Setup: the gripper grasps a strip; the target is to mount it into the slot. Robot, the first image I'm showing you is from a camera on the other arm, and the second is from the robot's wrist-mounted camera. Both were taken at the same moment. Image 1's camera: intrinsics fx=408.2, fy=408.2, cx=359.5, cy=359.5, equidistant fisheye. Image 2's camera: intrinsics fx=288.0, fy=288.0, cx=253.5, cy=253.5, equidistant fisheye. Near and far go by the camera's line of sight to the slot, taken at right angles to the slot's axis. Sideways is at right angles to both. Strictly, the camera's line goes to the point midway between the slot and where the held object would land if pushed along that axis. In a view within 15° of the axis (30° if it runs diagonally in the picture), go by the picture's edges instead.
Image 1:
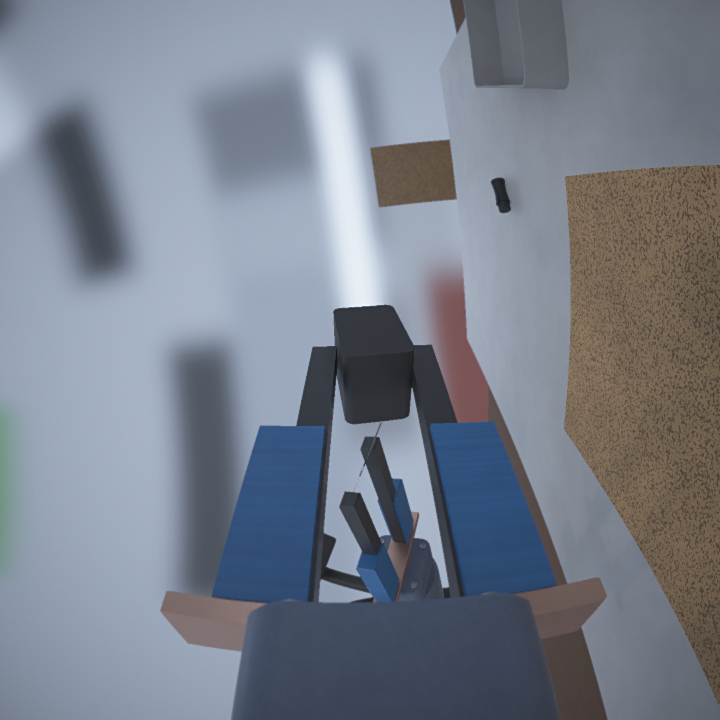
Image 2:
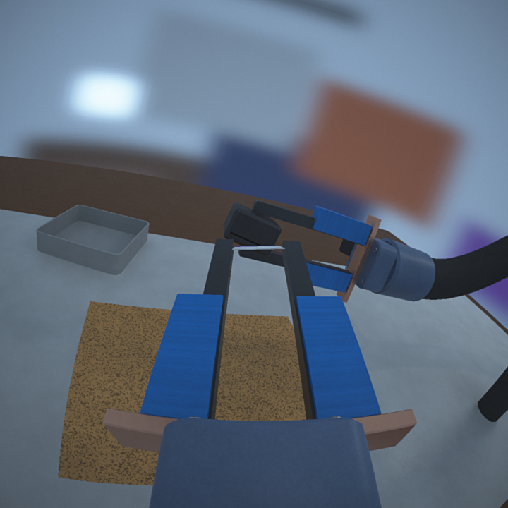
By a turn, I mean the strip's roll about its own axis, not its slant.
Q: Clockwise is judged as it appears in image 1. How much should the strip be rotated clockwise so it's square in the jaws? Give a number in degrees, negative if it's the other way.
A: -2.4
